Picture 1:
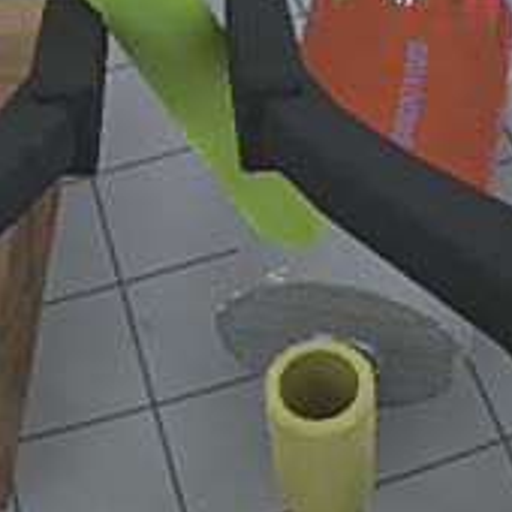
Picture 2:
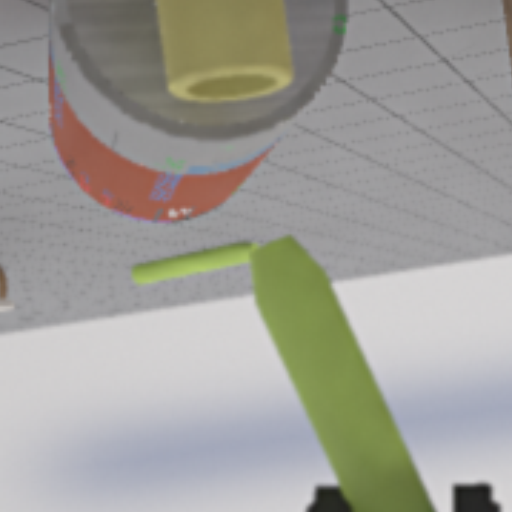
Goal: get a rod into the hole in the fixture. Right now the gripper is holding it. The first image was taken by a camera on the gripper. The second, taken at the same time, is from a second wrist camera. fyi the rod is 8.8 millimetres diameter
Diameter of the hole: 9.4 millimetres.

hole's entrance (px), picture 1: (318, 385)
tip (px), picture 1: (301, 228)
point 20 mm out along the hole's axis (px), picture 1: (311, 297)
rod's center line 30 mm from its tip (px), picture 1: (191, 64)
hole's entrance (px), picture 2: (232, 86)
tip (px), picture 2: (270, 245)
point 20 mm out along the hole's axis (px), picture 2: (259, 279)
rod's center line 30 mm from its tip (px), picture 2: (382, 486)
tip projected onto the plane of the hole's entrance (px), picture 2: (251, 110)
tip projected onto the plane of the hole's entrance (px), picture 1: (308, 297)
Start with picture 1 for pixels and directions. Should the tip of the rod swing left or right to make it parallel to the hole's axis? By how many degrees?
left, 17°
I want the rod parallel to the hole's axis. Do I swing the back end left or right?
right
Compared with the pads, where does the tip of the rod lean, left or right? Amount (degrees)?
right, 24°
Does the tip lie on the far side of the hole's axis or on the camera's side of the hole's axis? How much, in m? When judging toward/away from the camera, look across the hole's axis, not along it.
far side, 0.0120 m
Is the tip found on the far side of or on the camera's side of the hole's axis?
far side
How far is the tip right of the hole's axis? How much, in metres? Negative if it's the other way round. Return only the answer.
-0.0003
